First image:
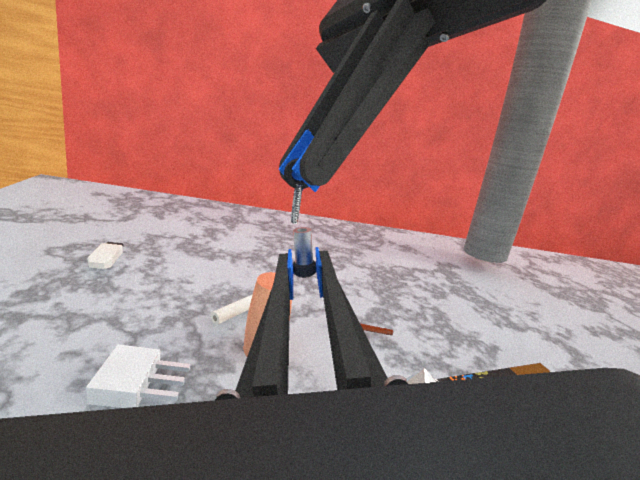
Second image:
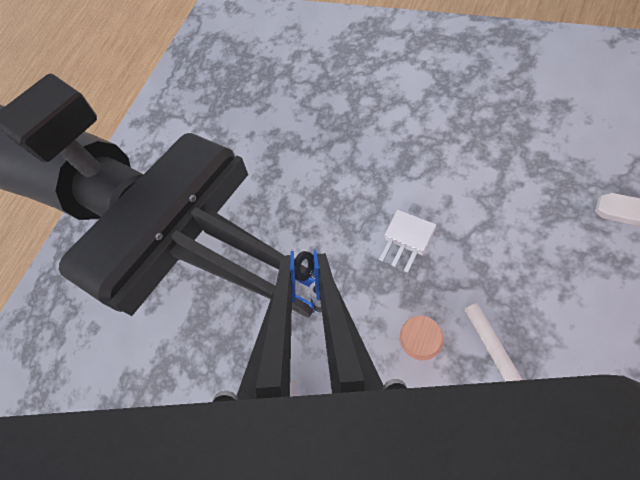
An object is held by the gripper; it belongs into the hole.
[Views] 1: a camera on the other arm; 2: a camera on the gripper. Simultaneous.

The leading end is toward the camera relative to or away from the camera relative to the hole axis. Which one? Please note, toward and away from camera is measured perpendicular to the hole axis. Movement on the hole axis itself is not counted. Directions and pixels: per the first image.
Away
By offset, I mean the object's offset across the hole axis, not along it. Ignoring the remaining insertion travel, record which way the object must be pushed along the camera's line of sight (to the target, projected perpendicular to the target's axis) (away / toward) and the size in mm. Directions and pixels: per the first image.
Toward, 6.2 mm
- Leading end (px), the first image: (294, 221)
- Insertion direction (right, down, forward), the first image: [0.05, 0.94, 0.35]
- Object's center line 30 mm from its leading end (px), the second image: (302, 264)
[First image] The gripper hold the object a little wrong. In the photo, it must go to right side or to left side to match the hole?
Right side
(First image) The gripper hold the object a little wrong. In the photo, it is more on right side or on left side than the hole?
Left side
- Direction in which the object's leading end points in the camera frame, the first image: [-0.15, 0.76, 0.63]
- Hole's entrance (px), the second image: (317, 289)
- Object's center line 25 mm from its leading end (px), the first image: (299, 179)
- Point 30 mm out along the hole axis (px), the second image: (310, 266)
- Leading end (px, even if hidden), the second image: (329, 286)
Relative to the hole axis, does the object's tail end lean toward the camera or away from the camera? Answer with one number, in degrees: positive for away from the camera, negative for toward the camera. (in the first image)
-20
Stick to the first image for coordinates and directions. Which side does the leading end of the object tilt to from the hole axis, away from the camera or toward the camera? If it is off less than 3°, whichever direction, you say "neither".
Away
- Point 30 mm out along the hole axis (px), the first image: (298, 169)
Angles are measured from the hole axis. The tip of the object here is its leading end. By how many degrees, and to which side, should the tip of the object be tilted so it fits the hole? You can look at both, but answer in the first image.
9° to the right
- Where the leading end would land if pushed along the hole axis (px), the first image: (294, 226)
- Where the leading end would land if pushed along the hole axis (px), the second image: (329, 288)
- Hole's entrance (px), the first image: (302, 230)
